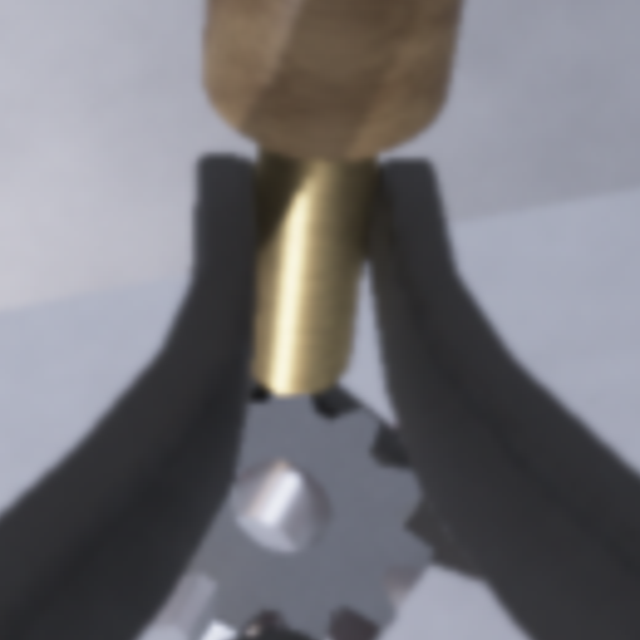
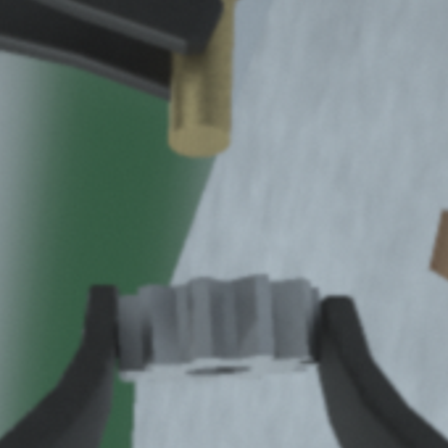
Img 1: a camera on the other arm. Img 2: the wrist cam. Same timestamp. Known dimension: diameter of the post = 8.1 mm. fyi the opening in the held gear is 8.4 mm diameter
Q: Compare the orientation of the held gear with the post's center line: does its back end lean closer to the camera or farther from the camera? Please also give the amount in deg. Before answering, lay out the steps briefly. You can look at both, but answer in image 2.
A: If it were straight, the held gear would be seen about 66° from end-on
It's seen about 80° from end-on
Its back end leans 80 - 66 = 14° farther from the camera, so its leading end points closer to the camera
Final answer: 14° farther

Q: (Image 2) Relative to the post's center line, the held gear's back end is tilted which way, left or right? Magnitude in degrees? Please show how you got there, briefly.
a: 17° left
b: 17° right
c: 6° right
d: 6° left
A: Leading end at (214, 296)
10 mm back along its center line: (219, 374)
If it were straight, that would be at (211, 370)
The difference has a component of 8.1 px right
At about 8.2 px/mm, that's 8.1 / 8.2 = 1.0 mm
Its back end leans asin(1.0 / 10) = 6° that way, so its leading end points left
Final answer: c

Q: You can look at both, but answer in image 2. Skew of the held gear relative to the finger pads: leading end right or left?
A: Left
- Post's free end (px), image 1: (296, 350)
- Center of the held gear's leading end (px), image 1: (282, 505)
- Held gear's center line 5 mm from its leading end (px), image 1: (264, 534)
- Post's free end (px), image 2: (199, 141)
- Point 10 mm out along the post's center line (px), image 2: (196, 209)
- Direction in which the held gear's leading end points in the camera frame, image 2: [-0.04, -0.99, 0.11]
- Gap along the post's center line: 22.2 mm
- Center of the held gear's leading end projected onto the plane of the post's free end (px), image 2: (219, 140)
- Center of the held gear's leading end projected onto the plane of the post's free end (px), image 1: (300, 324)

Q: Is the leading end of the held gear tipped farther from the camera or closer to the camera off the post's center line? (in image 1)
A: Closer

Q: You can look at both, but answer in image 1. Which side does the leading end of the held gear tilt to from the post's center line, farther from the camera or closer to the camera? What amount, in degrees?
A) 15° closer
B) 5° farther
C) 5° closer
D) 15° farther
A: C

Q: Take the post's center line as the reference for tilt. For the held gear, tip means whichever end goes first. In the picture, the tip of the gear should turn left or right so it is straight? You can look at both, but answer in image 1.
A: left

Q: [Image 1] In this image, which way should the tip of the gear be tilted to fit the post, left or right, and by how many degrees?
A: Left, 13 degrees
